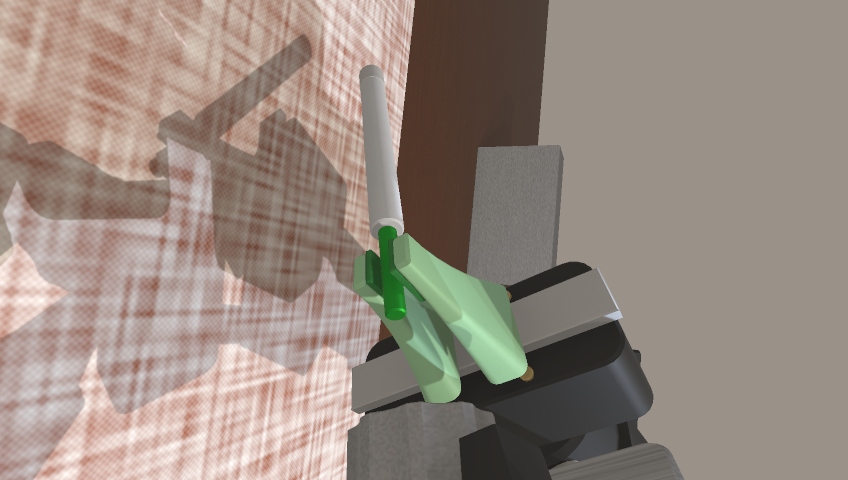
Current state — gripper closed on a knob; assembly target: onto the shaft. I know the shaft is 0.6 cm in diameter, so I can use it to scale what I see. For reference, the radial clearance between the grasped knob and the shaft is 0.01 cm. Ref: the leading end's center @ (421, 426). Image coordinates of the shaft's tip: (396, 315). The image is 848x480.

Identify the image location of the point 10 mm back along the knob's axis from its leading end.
(425, 473)
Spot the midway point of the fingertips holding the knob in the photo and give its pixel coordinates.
(422, 475)
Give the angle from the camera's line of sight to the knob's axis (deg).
74
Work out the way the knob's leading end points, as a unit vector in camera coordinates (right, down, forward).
[-0.09, -0.77, 0.63]
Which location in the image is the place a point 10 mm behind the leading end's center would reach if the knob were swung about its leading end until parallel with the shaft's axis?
(427, 473)
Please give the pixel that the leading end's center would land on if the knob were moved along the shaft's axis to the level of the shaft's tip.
(408, 320)
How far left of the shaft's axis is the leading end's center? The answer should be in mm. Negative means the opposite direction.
-3.2
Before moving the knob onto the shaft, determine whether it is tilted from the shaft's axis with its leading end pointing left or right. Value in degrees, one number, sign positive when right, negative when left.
+2
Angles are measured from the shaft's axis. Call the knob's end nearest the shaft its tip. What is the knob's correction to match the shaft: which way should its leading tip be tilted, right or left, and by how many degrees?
Left, 2 degrees
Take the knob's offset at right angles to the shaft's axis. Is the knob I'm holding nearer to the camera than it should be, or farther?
It's farther than it should be.
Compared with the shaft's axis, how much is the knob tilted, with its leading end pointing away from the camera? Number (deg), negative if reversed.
-2
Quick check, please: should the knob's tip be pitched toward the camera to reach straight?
No
